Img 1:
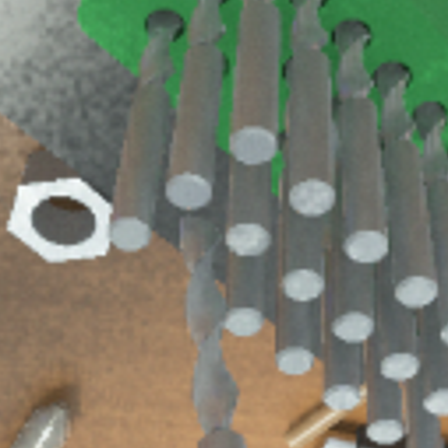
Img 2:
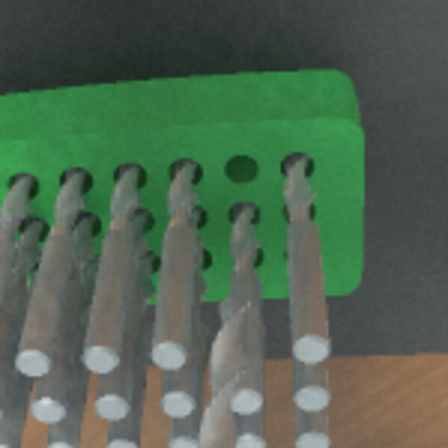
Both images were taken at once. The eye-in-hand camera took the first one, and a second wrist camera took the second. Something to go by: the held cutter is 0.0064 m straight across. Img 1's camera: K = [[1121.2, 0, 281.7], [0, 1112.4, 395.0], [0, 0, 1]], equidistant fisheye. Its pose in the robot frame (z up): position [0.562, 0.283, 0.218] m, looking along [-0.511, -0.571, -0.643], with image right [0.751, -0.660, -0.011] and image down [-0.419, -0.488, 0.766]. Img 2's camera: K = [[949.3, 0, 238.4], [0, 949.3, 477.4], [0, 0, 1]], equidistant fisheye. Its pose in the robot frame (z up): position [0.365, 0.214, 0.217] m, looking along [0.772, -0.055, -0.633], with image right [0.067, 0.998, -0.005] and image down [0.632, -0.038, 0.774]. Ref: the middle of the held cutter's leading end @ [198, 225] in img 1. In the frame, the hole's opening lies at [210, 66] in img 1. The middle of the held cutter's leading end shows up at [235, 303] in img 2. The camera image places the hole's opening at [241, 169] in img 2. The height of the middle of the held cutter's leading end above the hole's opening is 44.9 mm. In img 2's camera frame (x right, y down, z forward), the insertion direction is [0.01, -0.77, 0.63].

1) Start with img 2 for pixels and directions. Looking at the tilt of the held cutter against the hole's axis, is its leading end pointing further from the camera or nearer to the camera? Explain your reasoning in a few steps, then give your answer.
Leading end at [235, 303]
20 mm back along its center line: [224, 389]
If it were straight, that would be at [234, 382]
The difference has a component of 8.5 px further from the camera
At about 4.27 px/mm, that's 8.5 / 4.27 = 2.0 mm
Its rear end leans asin(2.0 / 20) = 6° that way, so its leading end points nearer to the camera
So: nearer

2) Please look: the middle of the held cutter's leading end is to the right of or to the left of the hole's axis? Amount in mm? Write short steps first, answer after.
Leading end at [235, 303], hole at [241, 169]
Gap along the axis ≈ 44.9 mm
Pushed straight in, it lands at [237, 170]
Its miss has a component of 4.3 px to the left
Scale that way ≈ 4.67 px/mm
Offset = 4.3 / 4.67 = 0.9 mm
So: 0.9 mm left

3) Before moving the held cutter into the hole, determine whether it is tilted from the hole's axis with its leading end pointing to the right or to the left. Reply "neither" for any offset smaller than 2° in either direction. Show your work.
Leading end at [235, 303]
20 mm back along its center line: [224, 389]
If it were straight, that would be at [234, 382]
The difference has a component of 10.0 px to the left
At about 6.06 px/mm, that's 10.0 / 6.06 = 1.7 mm
Its rear end leans asin(1.7 / 20) = 5° that way, so its leading end points to the right
So: right
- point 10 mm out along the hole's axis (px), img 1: [207, 96]
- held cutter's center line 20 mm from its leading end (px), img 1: [207, 315]
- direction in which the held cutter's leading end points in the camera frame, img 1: [-0.12, -0.76, 0.63]
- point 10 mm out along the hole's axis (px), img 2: [241, 195]
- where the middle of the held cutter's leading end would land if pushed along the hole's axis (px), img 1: [214, 68]
